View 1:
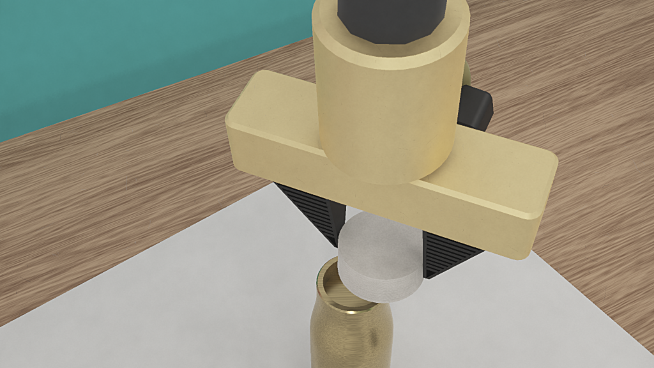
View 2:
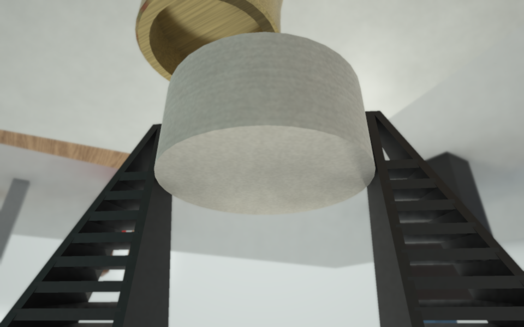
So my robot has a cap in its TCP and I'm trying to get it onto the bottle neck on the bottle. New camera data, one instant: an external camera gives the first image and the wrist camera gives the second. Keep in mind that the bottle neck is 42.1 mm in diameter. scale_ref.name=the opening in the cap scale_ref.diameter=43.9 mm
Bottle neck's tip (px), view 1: [353, 281]
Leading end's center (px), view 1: [381, 266]
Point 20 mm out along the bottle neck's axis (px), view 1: [353, 260]
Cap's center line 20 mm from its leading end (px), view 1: [383, 243]
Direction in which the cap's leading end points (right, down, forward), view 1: [0.00, 0.68, 0.74]
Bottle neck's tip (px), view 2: [210, 52]
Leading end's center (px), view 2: [264, 108]
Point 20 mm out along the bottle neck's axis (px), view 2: [204, 106]
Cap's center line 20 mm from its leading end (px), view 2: [264, 179]
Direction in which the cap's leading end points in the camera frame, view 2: [0.00, -0.90, 0.45]
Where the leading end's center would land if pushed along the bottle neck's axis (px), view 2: [264, 46]
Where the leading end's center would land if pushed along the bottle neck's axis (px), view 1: [379, 290]
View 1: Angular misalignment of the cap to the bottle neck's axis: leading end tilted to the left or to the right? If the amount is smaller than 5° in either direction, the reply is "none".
none
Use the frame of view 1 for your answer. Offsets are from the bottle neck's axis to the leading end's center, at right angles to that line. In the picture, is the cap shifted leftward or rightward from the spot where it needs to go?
It's shifted rightward.
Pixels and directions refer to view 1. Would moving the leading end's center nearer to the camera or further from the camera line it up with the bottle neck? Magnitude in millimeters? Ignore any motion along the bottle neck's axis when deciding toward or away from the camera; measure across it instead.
Further, 4.8 mm
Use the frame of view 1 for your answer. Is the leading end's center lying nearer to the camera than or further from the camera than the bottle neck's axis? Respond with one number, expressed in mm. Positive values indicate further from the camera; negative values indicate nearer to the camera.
-4.8
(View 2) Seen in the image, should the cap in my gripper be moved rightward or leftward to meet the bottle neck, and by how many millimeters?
Leftward, 15.5 mm
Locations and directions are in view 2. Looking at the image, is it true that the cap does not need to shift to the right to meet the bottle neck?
Yes
